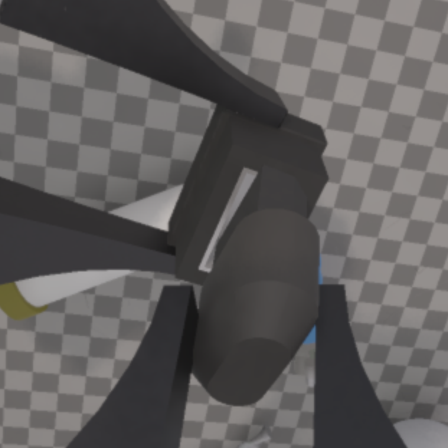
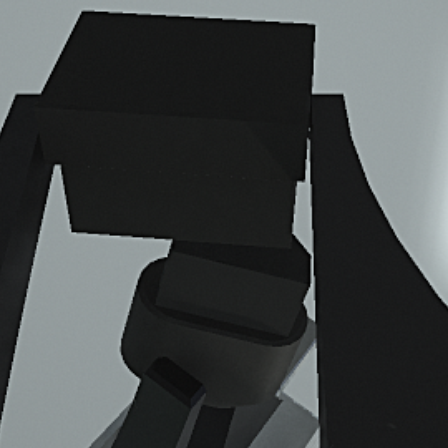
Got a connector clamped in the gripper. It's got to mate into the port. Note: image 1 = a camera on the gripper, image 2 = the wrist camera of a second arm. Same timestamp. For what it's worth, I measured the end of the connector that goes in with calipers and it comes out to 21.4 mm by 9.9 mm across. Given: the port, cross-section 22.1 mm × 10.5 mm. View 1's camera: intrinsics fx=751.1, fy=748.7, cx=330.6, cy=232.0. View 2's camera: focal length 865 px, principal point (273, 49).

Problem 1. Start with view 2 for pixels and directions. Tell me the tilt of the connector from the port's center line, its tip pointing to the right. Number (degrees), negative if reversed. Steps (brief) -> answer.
Tip at (244, 243)
30 mm back along its center line: (200, 364)
If it were straight, that would be at (245, 363)
The difference has a component of 45.1 px to the left
At about 5.83 px/mm, that's 45.1 / 5.83 = 7.7 mm
Its rear end leans asin(7.7 / 30) = 15° that way, so its tip points to the right
Answer: 15

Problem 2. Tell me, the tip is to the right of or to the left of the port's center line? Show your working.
Tip at (244, 243), port at (191, 191)
Gap along the axis ≈ 8.7 mm
Pushed straight in, it lands at (244, 201)
Its miss has a component of 52.6 px to the right
Scale that way ≈ 6.77 px/mm
Offset = 52.6 / 6.77 = 7.8 mm
Answer: right

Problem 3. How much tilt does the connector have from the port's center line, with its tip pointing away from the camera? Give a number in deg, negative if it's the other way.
1

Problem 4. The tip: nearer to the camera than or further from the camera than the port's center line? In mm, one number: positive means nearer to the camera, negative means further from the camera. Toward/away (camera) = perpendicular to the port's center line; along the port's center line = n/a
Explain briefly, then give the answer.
View 2: tip at (244, 243), port at (191, 191)
View 1: tip at (263, 215), port at (250, 229)
Let g be the gap along the axis, d the offset away from view 2's camera, and s the offset to the right in view 2
s ≈ 7.8 mm
In view 2 it looks 8.3 mm out along the axis: 0.72 g - 0.69 d + 0.03 s = 8.3
In view 1 it looks -2.2 mm out along the axis: 0.51 g + 0.53 d - 0.68 s = -2.2
Solving: g = 8.7 mm, d = -2.6 mm
Answer: 2.6
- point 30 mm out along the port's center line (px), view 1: (262, 324)
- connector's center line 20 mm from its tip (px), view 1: (255, 299)
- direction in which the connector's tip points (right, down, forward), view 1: [0.00, -0.68, 0.73]
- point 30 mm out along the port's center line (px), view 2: (198, 321)
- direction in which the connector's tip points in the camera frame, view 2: [0.27, -0.81, -0.52]
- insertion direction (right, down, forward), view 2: [0.01, -0.82, -0.57]
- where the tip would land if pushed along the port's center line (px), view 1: (260, 192)
